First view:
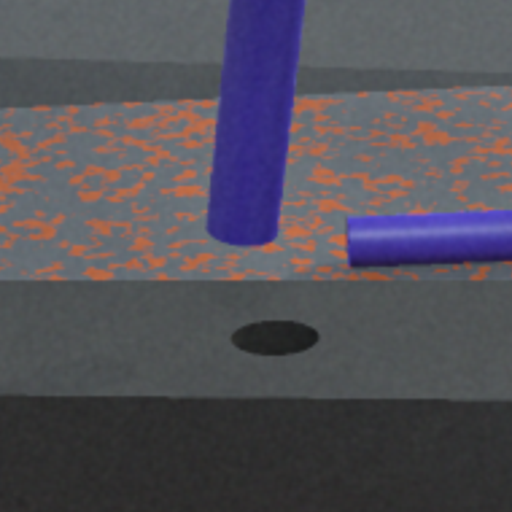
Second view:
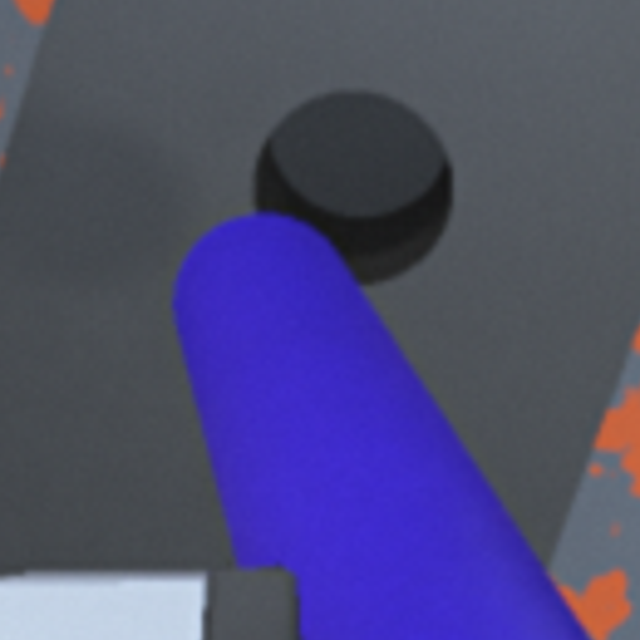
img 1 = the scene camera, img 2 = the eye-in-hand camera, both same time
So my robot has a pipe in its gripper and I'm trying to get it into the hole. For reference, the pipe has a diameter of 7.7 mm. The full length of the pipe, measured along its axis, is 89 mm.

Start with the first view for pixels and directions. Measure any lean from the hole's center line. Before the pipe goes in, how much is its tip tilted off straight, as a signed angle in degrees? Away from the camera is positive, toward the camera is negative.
+6°
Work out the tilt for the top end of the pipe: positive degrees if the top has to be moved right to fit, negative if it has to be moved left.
-8°
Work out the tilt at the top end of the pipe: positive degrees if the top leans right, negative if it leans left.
+8°
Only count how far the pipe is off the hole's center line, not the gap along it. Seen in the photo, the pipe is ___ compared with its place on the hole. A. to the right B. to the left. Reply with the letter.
B
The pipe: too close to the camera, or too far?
Too far
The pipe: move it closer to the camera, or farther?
Closer
